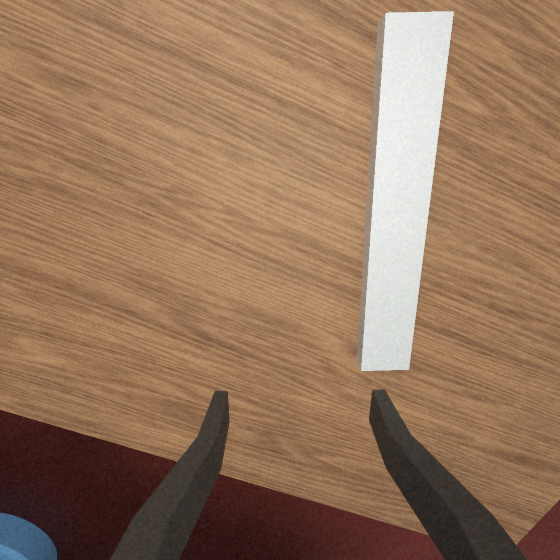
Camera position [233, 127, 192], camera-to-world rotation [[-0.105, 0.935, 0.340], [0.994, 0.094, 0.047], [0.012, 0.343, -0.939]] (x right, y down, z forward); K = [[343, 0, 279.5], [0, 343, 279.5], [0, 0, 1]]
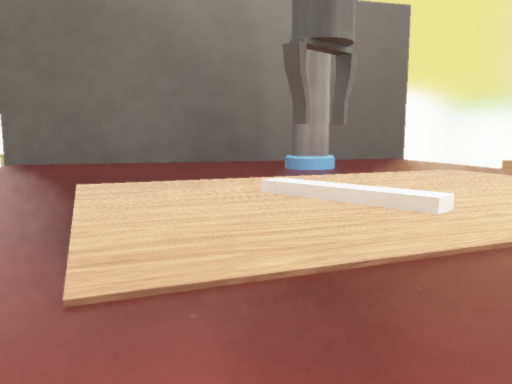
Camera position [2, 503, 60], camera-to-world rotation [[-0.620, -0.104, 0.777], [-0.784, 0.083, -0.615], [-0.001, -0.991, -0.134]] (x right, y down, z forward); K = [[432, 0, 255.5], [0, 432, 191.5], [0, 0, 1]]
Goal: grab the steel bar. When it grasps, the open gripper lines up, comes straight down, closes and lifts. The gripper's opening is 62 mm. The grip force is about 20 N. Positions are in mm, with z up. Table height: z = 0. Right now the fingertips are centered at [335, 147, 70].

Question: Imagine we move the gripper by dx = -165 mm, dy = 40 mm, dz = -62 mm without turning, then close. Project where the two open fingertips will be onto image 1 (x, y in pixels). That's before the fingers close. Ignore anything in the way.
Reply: [356, 19] and [494, 19]

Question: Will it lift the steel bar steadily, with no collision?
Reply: No.

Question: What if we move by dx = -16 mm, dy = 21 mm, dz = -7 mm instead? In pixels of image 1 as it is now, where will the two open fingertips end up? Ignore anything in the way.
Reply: [280, 371] and [420, 369]

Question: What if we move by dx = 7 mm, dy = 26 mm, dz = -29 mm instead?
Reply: [284, 383] and [400, 382]

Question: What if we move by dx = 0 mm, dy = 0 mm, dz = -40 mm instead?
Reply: [238, 356] and [351, 356]

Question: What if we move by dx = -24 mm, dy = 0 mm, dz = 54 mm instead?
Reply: [207, 473] and [440, 471]
